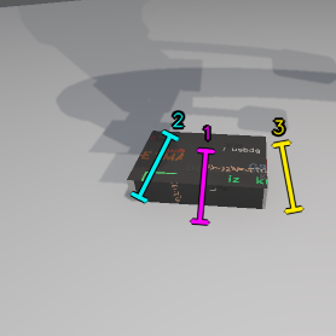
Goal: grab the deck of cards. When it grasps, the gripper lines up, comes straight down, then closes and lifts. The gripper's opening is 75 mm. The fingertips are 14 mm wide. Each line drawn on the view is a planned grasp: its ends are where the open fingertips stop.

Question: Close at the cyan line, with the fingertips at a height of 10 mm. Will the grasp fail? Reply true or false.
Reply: false
